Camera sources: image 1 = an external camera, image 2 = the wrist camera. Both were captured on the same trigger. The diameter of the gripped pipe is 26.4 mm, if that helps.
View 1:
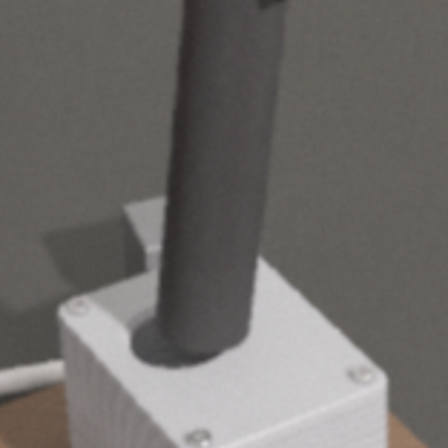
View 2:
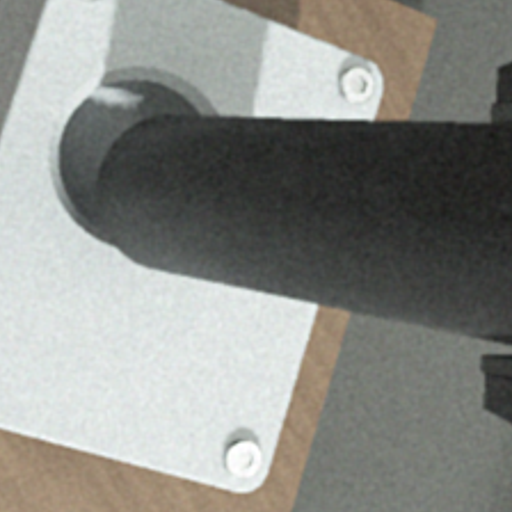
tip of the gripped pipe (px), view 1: (202, 324)
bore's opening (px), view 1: (177, 334)
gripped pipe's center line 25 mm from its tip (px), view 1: (210, 247)
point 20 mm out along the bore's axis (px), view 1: (173, 274)
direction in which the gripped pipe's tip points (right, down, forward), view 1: [-0.09, 0.85, 0.52]
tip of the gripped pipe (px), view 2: (171, 193)
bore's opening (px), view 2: (142, 159)
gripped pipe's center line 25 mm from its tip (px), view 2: (235, 200)
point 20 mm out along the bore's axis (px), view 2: (177, 152)
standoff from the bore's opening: 0.4 cm
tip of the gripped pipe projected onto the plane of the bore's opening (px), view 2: (165, 194)
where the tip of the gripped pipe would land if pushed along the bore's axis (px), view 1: (203, 335)
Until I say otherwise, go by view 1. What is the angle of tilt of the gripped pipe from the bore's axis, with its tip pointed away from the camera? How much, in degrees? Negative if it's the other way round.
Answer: -1.3
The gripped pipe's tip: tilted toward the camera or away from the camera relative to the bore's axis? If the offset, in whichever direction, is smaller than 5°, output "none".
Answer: none
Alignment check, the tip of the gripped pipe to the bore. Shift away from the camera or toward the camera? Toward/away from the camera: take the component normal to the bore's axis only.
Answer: away
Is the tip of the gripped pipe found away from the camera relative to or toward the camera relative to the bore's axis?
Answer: toward
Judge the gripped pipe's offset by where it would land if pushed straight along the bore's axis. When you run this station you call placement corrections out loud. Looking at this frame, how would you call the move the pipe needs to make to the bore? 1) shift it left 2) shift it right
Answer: 1
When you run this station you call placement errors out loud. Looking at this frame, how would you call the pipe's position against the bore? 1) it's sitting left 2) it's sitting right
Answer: 2
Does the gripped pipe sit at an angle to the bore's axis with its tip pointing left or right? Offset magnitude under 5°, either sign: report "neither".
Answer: left
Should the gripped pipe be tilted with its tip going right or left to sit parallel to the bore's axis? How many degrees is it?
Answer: 7.6° right
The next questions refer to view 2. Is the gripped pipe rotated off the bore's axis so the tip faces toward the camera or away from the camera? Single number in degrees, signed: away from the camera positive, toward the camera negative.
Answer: -5.5
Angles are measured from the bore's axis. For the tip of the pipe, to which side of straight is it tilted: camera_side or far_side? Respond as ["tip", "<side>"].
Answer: ["tip", "camera_side"]
